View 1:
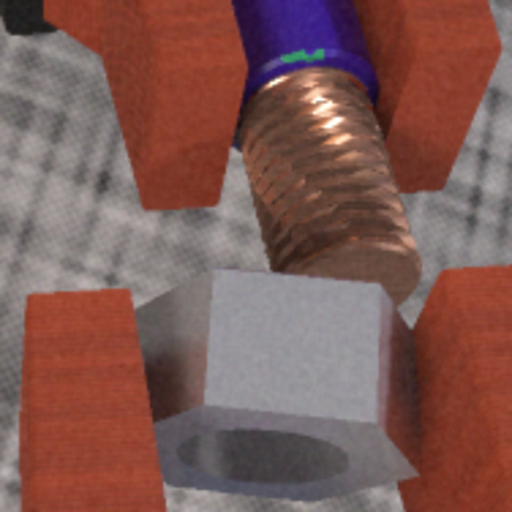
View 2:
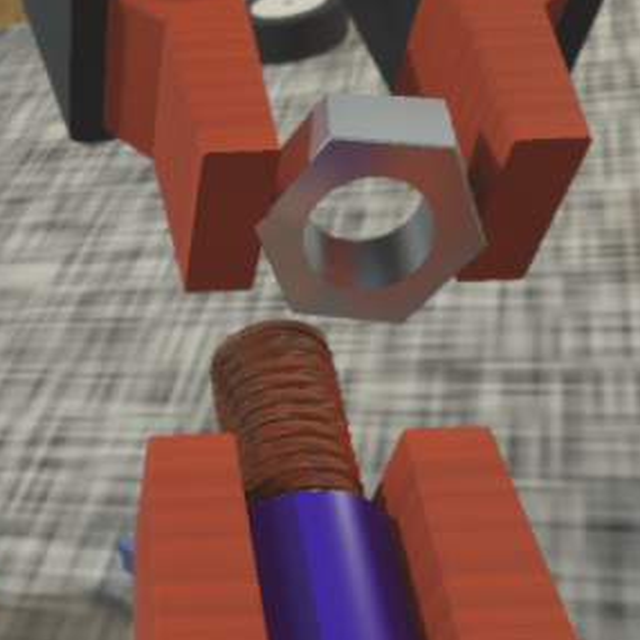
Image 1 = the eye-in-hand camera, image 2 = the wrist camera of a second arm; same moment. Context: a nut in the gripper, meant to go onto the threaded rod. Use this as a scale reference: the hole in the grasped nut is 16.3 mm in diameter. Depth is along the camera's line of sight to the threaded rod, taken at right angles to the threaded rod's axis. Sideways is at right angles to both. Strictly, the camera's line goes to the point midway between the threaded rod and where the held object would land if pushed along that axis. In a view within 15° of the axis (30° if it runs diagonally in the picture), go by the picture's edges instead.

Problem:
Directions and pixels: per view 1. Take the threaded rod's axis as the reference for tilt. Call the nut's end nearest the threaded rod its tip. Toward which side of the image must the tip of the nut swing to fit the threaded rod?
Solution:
Left

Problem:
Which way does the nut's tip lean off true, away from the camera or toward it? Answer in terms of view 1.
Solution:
Toward

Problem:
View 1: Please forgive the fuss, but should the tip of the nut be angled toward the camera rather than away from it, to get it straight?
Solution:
No

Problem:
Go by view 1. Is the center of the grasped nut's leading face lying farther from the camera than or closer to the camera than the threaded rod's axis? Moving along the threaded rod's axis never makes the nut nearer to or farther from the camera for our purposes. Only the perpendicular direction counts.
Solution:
closer

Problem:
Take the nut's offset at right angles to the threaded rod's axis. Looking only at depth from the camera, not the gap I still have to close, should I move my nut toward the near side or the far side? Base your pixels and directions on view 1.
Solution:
Toward the far side.
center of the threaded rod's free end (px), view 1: (350, 290)
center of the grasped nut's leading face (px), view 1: (270, 328)
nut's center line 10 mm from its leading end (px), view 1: (264, 422)
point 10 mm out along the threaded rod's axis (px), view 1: (371, 364)
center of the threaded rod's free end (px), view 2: (268, 357)
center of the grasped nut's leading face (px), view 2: (368, 236)
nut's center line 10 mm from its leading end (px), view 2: (364, 199)
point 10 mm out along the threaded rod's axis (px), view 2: (258, 302)
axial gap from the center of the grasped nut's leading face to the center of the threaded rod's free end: 11.4 mm
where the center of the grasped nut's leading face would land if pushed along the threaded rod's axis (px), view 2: (386, 300)
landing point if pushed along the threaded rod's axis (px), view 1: (249, 240)

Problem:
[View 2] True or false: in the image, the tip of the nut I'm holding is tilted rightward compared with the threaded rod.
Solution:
False

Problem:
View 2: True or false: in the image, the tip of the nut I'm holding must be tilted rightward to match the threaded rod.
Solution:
True
